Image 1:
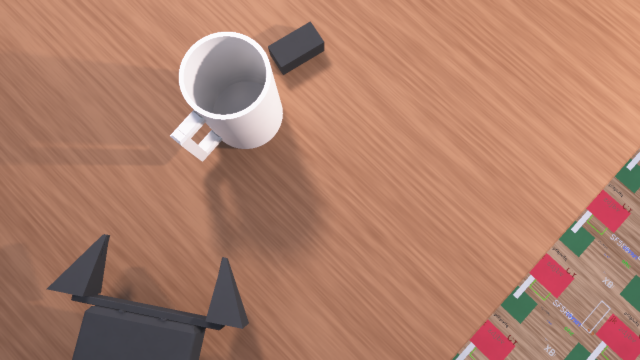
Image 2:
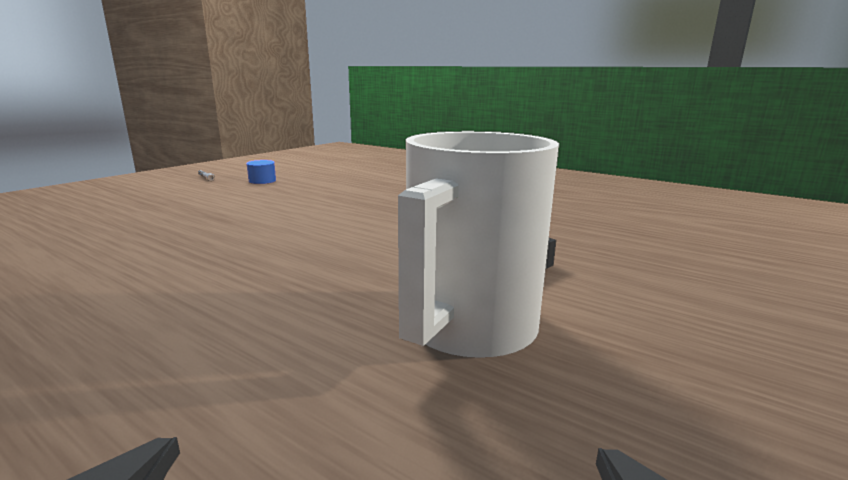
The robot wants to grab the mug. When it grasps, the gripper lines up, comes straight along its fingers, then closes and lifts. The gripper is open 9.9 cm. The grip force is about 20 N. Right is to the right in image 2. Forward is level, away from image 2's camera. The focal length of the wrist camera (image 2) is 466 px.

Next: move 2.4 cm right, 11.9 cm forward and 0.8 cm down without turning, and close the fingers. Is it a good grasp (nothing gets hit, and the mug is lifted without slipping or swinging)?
Yes.
